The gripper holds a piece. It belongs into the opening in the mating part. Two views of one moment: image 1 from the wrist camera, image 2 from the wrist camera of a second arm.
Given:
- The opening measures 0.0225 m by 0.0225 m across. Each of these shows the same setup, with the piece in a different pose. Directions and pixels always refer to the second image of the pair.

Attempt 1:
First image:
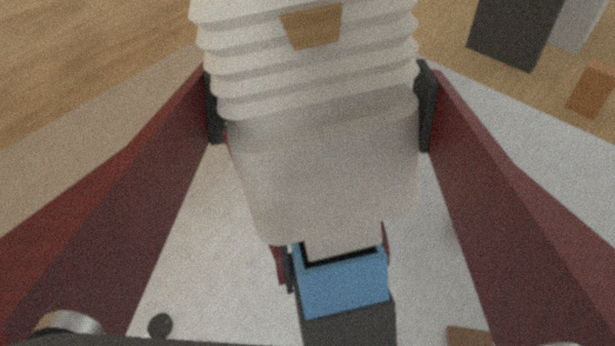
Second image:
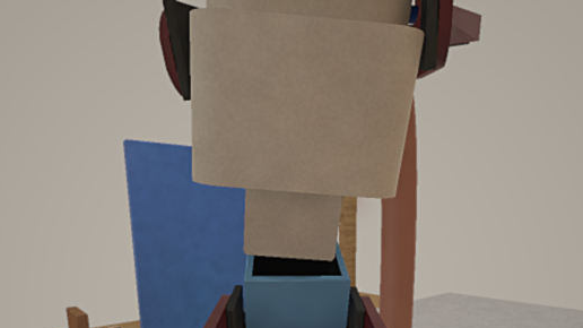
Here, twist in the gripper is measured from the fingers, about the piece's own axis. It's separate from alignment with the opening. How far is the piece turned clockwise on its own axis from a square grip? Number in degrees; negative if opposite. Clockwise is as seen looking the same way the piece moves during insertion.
-13
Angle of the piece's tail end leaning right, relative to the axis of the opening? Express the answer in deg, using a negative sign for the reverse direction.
4
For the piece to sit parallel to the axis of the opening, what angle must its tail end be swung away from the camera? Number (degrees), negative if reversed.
-8
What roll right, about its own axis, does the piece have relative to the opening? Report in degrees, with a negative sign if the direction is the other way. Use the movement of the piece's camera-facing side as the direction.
-2
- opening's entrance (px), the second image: (295, 256)
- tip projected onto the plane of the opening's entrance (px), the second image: (288, 257)
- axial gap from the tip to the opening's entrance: 3.3 mm

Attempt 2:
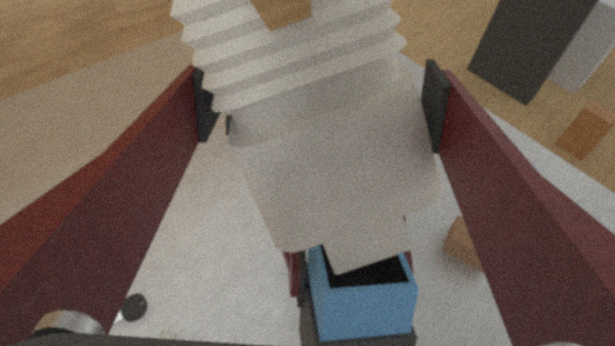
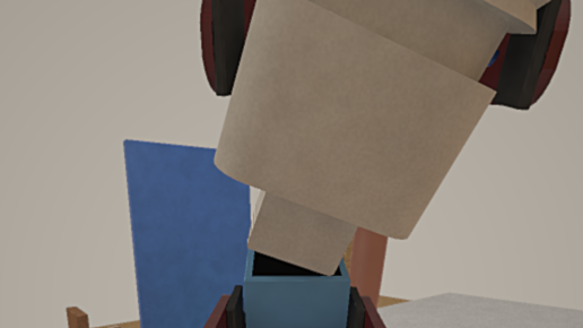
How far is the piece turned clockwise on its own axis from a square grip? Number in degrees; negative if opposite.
-9
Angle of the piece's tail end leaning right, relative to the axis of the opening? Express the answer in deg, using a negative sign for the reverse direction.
20
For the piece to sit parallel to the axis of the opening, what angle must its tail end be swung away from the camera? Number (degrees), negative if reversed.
3
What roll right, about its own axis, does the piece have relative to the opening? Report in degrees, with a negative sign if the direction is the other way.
-1
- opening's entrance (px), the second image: (295, 256)
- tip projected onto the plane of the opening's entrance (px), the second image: (289, 259)
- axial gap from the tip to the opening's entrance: 4.9 mm

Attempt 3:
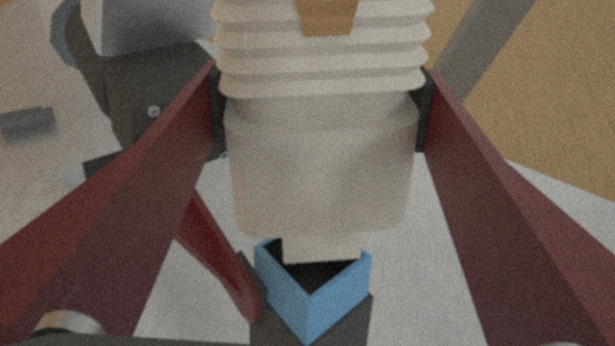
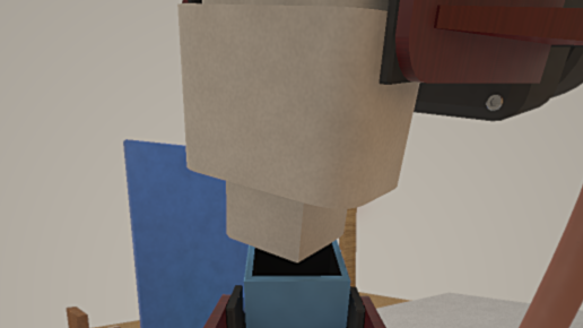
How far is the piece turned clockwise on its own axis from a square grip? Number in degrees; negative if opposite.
-7
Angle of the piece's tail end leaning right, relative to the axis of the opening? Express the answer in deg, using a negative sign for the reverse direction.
4
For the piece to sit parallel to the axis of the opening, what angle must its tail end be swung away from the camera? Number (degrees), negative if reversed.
0
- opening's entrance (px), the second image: (295, 256)
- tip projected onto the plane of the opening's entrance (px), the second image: (286, 257)
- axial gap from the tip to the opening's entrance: 5.7 mm

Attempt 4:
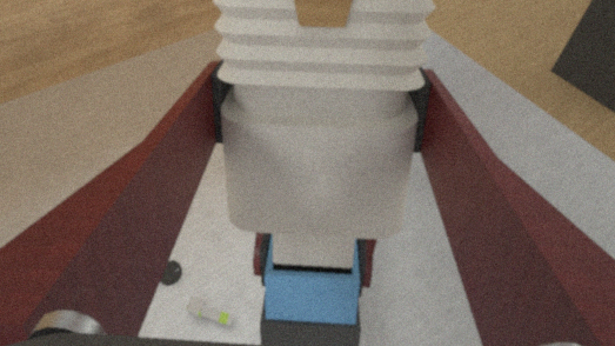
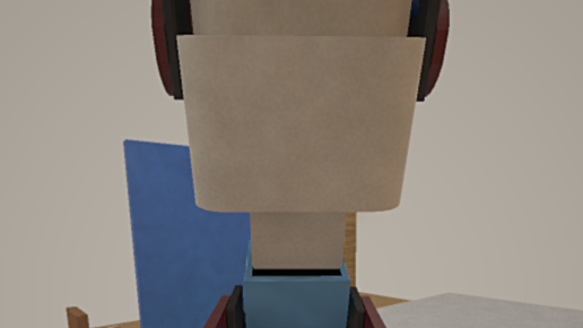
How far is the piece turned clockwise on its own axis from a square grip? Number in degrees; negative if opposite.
0
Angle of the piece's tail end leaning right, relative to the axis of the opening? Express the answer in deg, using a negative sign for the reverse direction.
0
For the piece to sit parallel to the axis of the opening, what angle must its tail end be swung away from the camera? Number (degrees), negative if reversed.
0
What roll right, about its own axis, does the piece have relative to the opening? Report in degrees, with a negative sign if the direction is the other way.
0
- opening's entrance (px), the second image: (295, 256)
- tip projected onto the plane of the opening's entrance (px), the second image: (295, 256)
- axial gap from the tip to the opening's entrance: 1.7 mm
